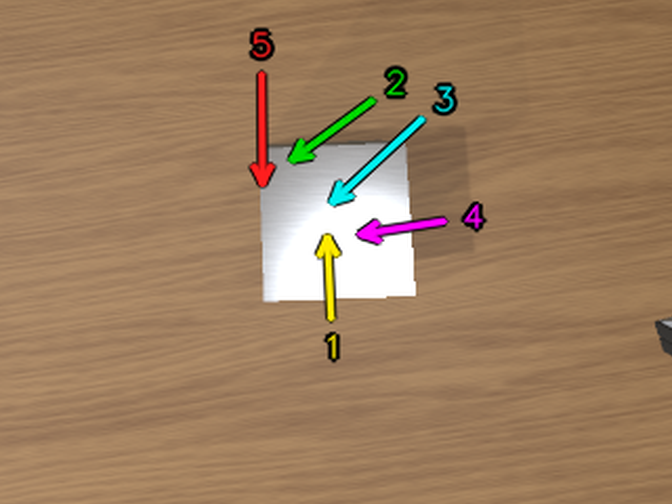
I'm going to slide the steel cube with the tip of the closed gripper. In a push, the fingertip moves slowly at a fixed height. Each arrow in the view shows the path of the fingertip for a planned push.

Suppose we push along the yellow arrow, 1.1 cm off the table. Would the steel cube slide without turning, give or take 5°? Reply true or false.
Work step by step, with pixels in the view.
The push goes from (331, 318) to (327, 237).
In the view, it goes mostly up.
The center of mass is at (329, 210). Projected to the push's height, it's at (325, 205).
The push's line passes through the center of mass.
Pushing up, through the center of mass, slides it with almost no turn.
Answer: true
